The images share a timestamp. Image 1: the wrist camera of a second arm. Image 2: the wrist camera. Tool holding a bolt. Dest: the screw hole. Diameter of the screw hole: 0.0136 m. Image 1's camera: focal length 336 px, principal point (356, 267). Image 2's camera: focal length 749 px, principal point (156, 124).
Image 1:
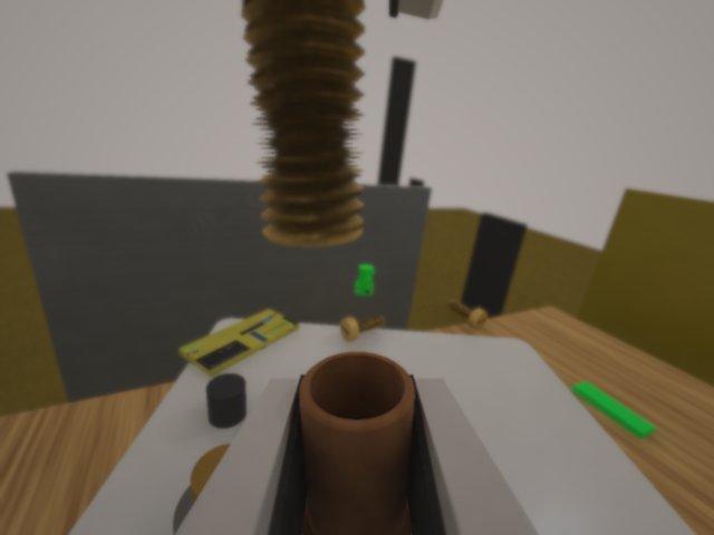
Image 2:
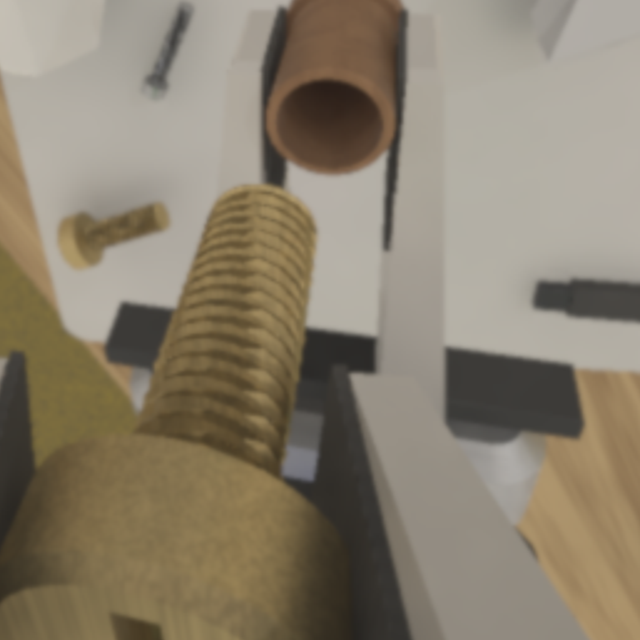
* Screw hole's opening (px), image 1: (357, 383)
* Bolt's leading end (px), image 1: (314, 233)
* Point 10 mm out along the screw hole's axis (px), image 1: (357, 321)
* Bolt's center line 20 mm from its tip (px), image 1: (305, 37)
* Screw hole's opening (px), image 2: (328, 125)
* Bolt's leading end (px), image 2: (262, 226)
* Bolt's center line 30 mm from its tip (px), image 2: (200, 479)
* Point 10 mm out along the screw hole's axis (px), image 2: (321, 169)
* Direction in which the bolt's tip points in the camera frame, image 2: [0.27, -0.52, 0.81]
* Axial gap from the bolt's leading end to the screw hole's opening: 21.7 mm
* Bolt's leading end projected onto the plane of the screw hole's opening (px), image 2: (288, 121)
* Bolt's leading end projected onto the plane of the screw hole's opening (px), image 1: (321, 382)

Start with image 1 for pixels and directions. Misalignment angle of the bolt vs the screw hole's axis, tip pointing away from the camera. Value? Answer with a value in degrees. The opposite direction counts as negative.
0.0
